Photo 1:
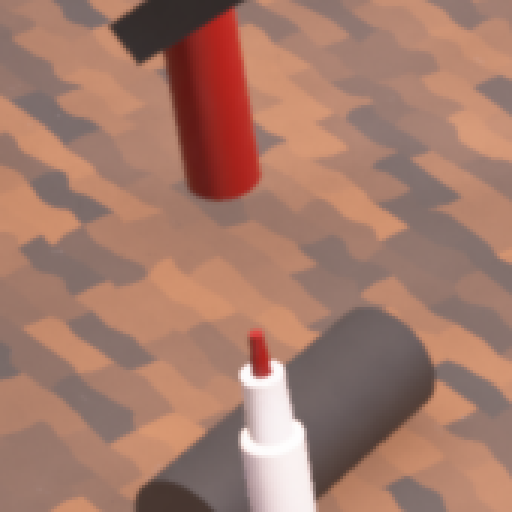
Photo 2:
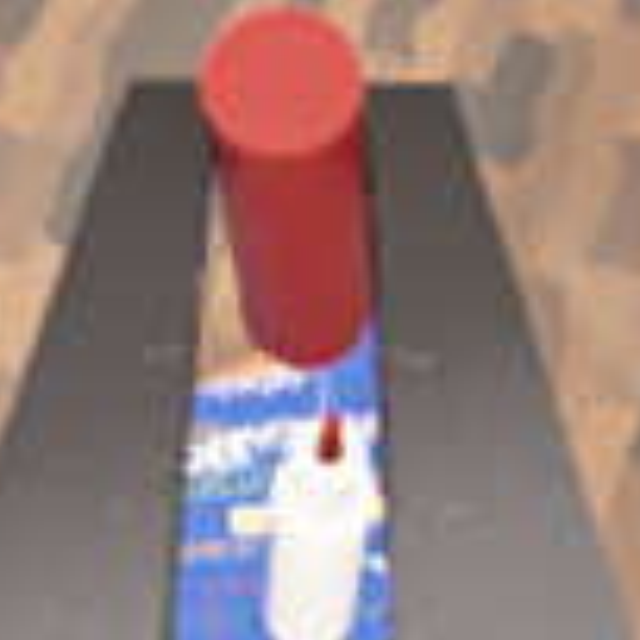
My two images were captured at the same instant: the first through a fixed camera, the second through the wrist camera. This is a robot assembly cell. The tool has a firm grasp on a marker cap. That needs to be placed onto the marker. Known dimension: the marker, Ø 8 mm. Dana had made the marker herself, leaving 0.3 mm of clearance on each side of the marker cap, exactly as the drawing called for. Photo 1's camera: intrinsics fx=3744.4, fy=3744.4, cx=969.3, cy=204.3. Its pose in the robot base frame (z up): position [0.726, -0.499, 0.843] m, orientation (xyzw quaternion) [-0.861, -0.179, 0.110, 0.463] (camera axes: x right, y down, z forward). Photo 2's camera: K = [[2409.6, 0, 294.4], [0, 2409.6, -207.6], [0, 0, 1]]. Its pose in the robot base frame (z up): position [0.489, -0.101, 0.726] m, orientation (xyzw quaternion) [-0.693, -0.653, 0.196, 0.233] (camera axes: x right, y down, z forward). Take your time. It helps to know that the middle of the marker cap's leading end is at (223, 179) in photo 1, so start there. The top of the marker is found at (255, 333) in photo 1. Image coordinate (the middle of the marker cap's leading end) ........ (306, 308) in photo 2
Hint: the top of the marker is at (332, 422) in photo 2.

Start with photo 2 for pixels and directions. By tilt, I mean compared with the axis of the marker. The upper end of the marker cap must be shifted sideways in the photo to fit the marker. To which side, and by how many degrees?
Right, 4°
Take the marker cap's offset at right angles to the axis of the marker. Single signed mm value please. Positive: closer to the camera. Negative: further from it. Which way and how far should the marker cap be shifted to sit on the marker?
-2.3
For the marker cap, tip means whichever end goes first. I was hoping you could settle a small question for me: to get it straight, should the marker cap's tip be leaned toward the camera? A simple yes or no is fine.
Yes
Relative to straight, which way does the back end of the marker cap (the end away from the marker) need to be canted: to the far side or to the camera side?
Far side
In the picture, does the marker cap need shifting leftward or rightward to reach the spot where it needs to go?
It needs shifting rightward.
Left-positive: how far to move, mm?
-3.7 mm
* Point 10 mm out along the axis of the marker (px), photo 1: (248, 284)
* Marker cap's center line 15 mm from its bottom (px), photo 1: (211, 105)
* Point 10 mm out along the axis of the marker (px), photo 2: (337, 386)
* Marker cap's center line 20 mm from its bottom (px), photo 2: (297, 226)
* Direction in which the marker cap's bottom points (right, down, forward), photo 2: [0.04, 0.53, 0.85]
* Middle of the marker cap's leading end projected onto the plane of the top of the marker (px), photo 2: (294, 439)
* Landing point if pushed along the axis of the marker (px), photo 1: (250, 348)
